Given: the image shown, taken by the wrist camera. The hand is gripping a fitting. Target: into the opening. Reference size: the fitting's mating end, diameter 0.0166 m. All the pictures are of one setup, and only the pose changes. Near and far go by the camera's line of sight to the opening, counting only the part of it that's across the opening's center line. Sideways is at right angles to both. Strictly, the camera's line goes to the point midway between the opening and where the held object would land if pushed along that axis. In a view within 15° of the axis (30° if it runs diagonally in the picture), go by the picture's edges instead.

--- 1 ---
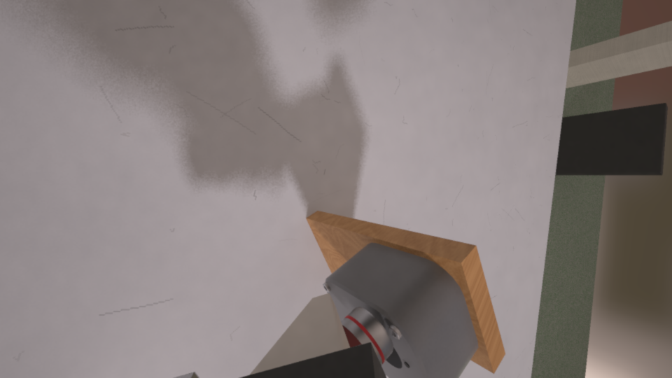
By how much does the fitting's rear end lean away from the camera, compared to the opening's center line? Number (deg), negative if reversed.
0
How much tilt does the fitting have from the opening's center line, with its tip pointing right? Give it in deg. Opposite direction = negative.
0
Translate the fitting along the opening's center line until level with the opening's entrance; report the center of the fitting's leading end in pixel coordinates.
[379, 322]
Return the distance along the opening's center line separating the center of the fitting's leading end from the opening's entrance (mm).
2.5

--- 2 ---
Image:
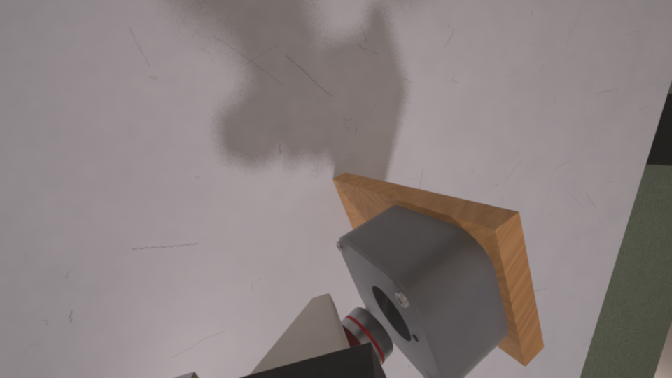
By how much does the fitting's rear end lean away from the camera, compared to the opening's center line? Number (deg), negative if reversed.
-8
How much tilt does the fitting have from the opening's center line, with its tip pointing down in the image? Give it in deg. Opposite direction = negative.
-8
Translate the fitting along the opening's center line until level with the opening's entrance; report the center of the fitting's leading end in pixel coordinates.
[390, 316]
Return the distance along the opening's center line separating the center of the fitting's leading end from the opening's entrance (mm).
6.6

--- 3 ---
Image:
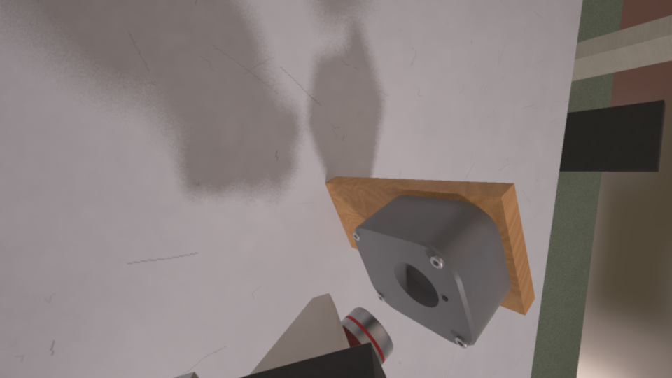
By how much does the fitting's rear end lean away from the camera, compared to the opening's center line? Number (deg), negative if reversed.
0
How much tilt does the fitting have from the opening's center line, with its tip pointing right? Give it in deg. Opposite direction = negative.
0
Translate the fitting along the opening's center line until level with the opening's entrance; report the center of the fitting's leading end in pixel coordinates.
[414, 284]
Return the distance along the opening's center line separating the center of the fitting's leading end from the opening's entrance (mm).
21.6

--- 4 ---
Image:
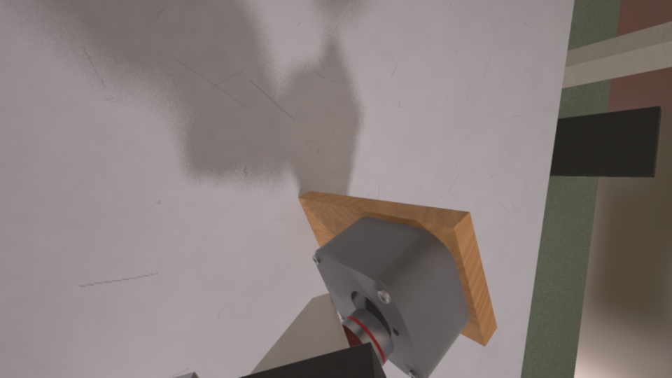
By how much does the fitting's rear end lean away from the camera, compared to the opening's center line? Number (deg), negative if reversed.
-2
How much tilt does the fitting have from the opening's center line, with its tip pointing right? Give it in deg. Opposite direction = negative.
+1
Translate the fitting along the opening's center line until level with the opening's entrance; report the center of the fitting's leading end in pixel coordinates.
[381, 322]
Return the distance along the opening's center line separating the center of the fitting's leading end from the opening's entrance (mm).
3.4

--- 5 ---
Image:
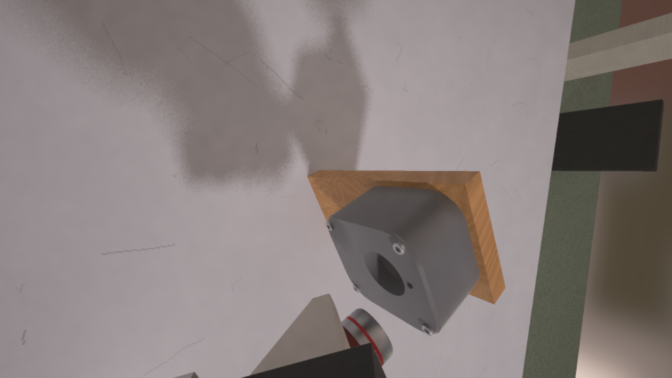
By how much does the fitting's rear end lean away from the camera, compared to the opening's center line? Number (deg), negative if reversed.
+1
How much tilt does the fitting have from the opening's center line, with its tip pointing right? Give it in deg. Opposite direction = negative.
+2
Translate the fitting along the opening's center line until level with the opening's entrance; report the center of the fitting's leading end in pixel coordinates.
[404, 297]
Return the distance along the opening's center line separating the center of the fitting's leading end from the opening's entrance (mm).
15.5

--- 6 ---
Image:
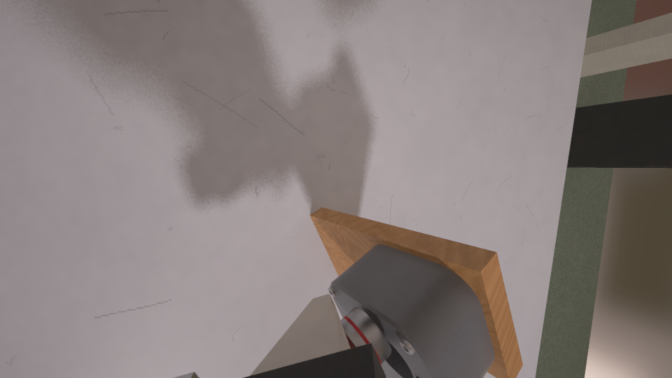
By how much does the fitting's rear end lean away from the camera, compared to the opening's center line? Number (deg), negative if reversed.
+5
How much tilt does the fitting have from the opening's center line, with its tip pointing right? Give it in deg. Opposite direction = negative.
+2
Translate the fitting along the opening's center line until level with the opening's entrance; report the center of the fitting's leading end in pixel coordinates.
[376, 324]
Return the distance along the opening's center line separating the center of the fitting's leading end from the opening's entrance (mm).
1.7

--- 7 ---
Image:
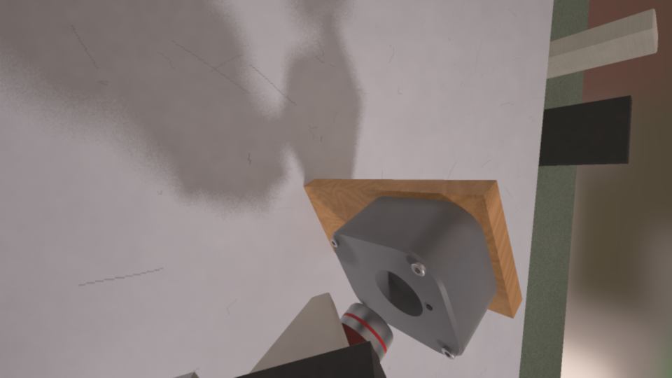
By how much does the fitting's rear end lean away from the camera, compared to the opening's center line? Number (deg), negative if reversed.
-2
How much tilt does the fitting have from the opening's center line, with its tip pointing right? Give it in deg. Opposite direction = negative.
-5
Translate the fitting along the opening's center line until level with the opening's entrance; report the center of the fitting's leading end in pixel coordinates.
[392, 296]
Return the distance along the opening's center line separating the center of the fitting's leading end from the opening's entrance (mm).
11.5

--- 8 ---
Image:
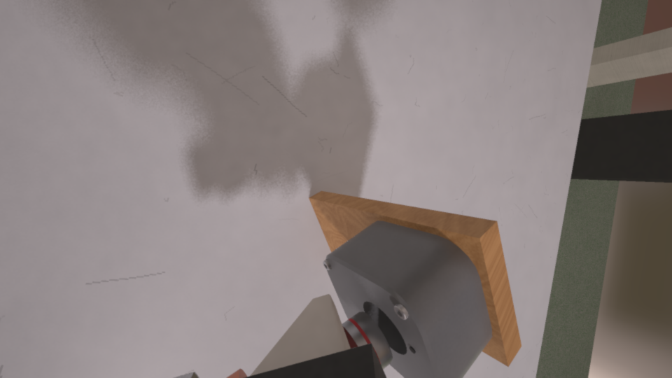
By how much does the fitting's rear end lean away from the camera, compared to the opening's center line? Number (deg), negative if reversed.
+1
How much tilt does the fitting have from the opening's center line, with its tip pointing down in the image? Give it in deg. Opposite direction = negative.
+6
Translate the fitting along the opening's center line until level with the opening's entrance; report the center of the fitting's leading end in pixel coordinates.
[383, 327]
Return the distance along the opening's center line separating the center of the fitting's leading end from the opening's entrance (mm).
3.7
